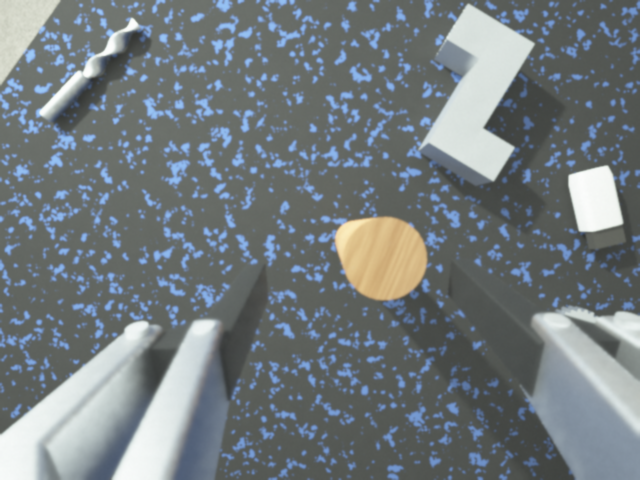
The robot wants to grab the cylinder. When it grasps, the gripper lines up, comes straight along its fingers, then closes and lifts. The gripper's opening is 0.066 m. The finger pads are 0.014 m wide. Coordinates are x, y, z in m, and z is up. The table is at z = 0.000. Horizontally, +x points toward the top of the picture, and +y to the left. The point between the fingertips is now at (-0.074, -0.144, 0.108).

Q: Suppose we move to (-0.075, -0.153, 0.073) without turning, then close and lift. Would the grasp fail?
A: No.
